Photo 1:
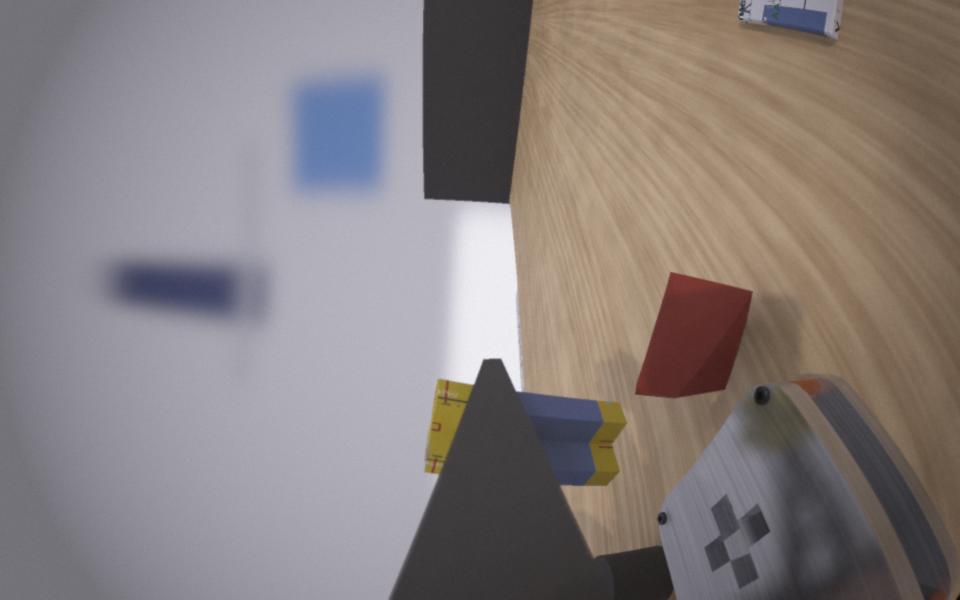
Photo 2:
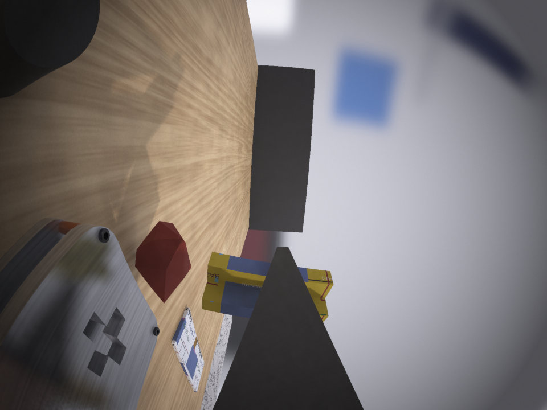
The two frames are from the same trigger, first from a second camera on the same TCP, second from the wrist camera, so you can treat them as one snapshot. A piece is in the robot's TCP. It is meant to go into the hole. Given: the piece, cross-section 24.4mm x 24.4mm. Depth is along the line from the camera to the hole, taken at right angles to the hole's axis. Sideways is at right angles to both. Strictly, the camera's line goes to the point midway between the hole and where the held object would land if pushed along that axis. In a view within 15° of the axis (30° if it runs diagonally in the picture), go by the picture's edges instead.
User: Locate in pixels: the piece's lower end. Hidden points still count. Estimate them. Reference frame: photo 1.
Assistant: (602, 441)

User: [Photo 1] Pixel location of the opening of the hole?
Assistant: (734, 541)

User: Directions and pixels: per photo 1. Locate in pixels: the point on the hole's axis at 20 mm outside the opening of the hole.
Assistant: (669, 560)

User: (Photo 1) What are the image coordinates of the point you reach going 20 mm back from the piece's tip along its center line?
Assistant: (534, 436)

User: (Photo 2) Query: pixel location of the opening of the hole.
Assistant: (107, 341)

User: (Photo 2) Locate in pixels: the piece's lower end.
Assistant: (209, 279)

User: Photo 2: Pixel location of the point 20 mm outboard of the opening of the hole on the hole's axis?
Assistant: (157, 359)

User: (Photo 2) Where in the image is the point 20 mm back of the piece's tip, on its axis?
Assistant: (258, 288)

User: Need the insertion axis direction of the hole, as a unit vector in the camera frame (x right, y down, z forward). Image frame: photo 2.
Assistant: [-1.00, -0.06, -0.02]

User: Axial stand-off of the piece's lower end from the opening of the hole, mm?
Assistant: 29.2 mm

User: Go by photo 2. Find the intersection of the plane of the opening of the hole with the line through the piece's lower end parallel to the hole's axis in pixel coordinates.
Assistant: (145, 269)

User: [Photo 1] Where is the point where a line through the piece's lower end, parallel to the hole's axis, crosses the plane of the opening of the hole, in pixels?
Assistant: (689, 433)

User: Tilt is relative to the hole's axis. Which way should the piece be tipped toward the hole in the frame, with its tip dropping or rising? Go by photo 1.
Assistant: rising

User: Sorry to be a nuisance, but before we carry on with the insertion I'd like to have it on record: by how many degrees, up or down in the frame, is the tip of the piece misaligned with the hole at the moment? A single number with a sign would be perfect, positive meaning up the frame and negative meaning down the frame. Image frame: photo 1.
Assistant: -4°

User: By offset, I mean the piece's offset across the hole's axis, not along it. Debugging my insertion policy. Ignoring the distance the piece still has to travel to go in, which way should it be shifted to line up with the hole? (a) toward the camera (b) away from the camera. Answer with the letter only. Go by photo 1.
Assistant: a

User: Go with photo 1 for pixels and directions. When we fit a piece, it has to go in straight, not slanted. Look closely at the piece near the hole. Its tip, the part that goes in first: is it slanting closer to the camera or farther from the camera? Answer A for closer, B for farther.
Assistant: B

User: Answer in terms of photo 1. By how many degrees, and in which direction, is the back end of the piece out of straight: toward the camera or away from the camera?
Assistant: 8°, toward the camera

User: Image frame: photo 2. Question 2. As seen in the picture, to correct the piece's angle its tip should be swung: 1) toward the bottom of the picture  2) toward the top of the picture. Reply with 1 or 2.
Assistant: 1

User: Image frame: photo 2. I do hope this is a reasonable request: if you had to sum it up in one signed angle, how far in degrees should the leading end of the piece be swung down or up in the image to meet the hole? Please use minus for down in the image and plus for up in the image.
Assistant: -4°
